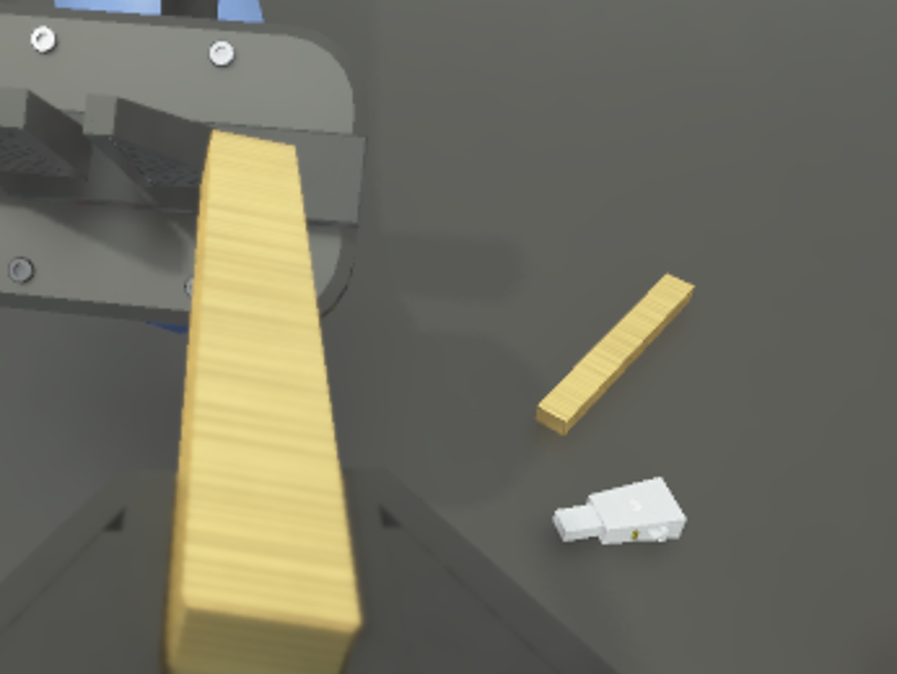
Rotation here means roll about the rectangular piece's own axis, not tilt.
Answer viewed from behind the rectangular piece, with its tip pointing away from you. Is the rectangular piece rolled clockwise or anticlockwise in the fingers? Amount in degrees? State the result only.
Clockwise, 13 degrees
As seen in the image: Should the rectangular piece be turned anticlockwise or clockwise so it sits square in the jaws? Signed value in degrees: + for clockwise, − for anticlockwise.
-13
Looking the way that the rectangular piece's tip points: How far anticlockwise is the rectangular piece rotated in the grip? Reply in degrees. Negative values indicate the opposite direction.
-13
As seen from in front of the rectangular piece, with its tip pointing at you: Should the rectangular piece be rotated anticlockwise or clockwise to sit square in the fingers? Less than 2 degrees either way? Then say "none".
Clockwise
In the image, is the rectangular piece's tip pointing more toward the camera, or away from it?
Away
